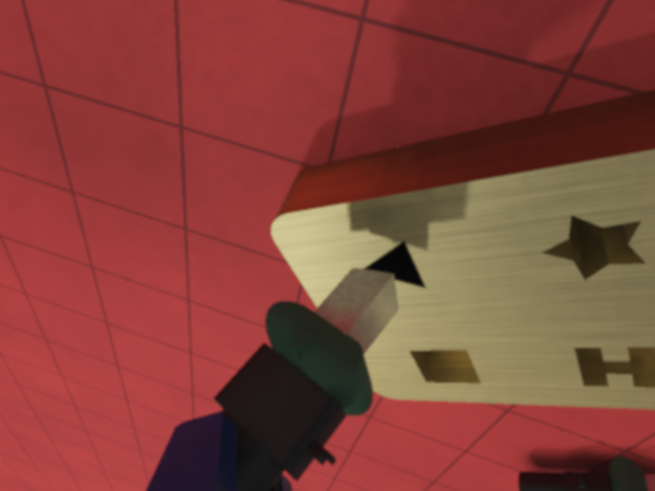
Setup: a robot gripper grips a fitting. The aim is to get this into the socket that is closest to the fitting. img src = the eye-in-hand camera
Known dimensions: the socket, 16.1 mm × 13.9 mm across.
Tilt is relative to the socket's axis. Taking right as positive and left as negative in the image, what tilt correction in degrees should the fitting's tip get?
-24°
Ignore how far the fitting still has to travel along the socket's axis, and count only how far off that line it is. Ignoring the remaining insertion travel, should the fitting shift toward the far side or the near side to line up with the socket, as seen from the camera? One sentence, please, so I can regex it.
It should shift toward the far side.
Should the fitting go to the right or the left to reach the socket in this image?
The right
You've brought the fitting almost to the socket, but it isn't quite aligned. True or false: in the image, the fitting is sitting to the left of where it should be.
True
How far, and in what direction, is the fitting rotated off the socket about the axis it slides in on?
18 degrees clockwise
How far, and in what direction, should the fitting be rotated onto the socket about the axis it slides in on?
18 degrees counterclockwise
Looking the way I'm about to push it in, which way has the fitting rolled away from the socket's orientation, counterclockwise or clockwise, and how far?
Clockwise, 18°.
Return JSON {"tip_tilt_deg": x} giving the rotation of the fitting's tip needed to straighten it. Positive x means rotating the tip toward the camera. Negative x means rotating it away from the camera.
{"tip_tilt_deg": -13}
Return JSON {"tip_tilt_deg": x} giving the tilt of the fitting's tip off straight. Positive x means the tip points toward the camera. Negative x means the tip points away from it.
{"tip_tilt_deg": 13}
